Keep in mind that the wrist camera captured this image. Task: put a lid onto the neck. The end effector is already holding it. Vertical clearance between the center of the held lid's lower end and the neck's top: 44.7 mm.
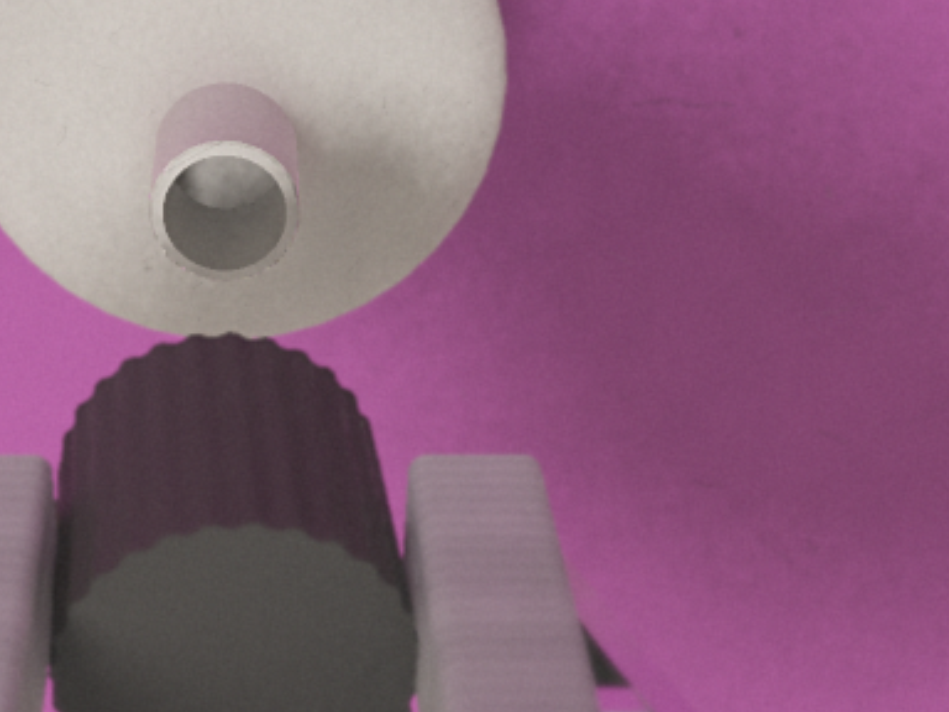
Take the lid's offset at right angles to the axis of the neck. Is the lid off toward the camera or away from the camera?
toward the camera
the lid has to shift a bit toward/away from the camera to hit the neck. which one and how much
away, 3.8 mm
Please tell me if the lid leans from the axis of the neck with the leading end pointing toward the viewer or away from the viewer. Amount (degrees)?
0 degrees
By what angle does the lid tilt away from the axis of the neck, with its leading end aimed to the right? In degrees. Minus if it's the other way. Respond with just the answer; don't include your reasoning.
-3
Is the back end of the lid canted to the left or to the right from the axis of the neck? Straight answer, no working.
Right
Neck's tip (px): [224, 214]
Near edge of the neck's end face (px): [226, 142]
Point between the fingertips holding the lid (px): [230, 520]
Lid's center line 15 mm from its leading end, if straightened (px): [215, 627]
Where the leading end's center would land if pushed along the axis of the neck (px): [224, 169]
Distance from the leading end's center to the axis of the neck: 3.8 mm
